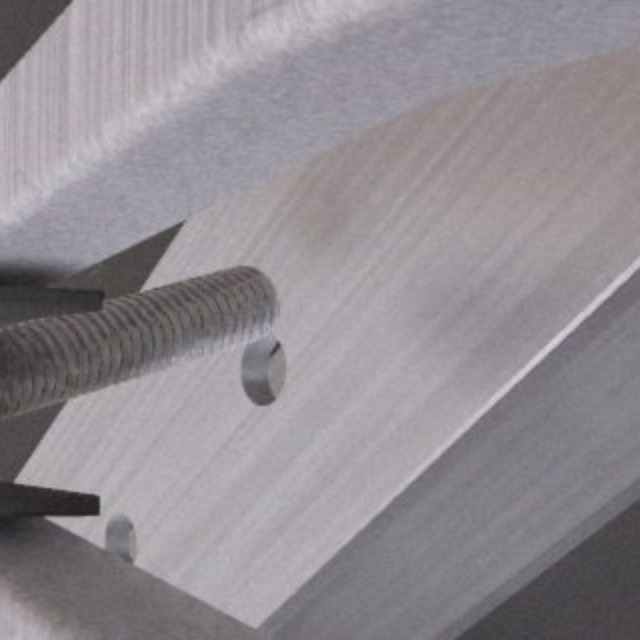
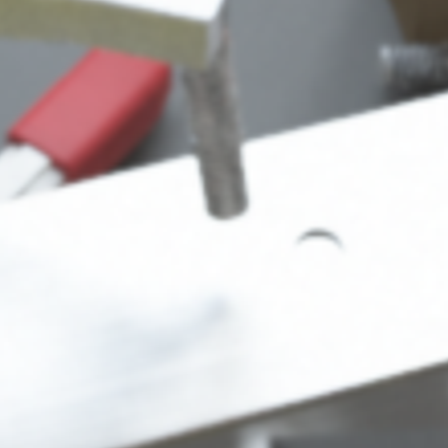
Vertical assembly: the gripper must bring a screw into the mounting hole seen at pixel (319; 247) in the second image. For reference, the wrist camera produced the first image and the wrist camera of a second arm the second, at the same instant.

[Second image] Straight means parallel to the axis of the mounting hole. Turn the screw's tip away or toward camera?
away
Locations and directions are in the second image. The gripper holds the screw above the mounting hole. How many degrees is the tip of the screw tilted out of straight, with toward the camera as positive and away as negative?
+17.0°
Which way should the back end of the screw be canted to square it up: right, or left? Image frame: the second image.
It should be canted right.
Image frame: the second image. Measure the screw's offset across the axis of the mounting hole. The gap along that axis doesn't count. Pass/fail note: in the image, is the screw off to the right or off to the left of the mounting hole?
Off to the left
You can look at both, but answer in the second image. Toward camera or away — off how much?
2.9 mm toward the camera.
